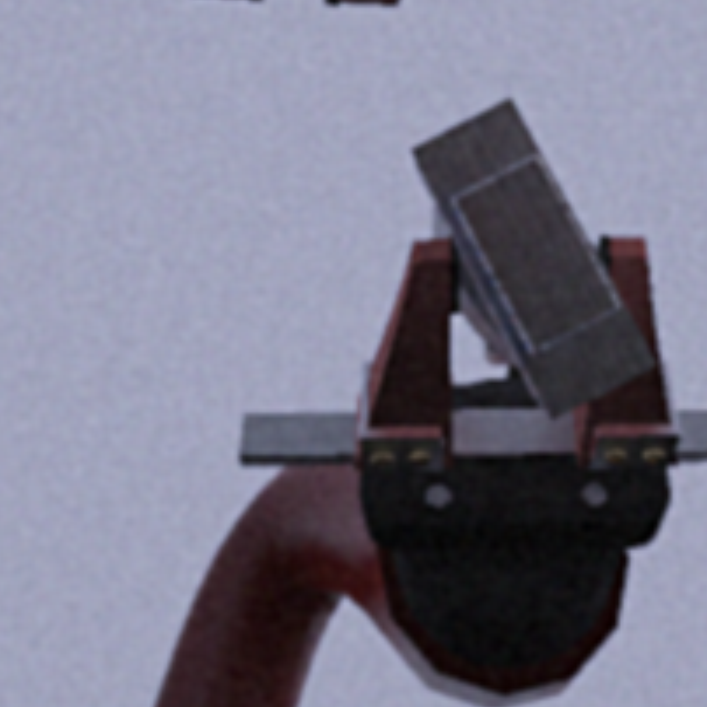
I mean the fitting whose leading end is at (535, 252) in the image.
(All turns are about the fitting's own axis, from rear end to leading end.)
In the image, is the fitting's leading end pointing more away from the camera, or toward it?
toward
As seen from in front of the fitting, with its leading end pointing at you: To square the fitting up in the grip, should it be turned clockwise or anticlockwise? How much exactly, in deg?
27° clockwise
